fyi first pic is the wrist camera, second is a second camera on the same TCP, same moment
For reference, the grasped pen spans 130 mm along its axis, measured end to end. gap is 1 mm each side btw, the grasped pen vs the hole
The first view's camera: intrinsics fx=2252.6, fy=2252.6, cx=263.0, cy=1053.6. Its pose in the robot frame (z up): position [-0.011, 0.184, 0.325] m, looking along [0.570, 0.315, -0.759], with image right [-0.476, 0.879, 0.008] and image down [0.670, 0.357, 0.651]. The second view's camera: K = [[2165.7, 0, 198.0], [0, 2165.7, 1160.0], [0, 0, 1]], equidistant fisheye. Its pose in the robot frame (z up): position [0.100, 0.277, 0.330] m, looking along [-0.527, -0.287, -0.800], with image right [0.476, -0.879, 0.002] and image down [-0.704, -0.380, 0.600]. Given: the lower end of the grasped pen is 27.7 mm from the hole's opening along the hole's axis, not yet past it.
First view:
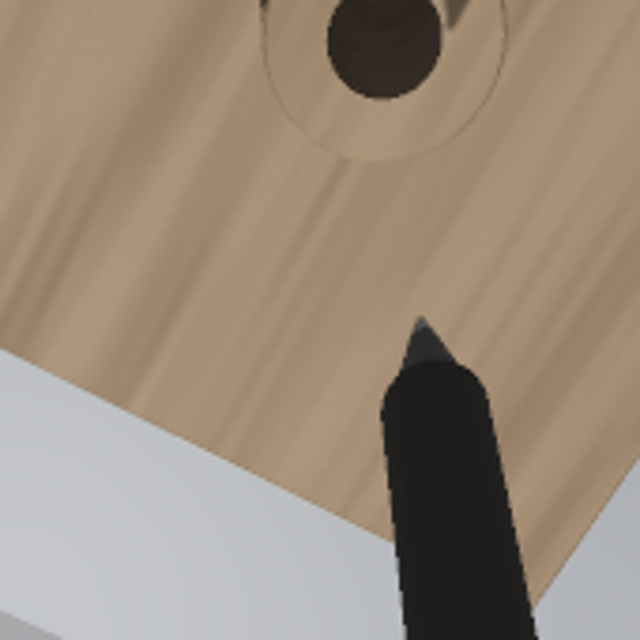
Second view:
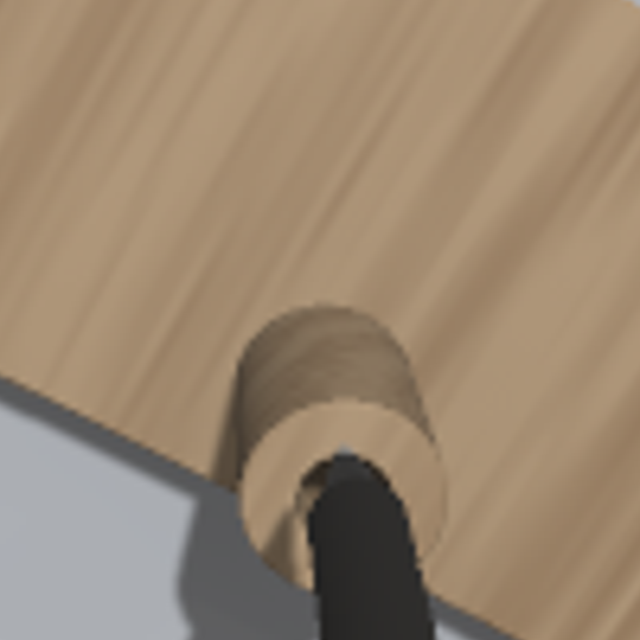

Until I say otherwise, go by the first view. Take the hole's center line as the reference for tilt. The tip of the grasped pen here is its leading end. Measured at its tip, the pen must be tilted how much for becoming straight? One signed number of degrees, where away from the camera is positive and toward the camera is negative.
-2°

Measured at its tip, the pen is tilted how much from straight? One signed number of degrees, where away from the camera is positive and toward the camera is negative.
+2°

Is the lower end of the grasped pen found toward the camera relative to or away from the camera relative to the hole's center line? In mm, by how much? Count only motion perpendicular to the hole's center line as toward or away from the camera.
15.2 mm away

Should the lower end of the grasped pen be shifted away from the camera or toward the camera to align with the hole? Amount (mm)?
15.2 mm toward
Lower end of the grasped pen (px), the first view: (420, 321)
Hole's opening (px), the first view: (384, 39)
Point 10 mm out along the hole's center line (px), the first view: (390, 74)
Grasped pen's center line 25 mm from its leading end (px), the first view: (439, 441)
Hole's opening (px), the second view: (344, 501)
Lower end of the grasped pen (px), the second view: (343, 447)
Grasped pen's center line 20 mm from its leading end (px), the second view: (358, 527)
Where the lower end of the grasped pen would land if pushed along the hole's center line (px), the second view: (326, 367)
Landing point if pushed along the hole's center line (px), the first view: (403, 204)

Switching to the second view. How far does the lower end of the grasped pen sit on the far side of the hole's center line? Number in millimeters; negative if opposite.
-15.2

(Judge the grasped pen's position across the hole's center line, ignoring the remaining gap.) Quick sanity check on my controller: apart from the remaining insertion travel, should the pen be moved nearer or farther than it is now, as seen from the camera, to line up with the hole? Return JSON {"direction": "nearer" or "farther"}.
{"direction": "farther"}
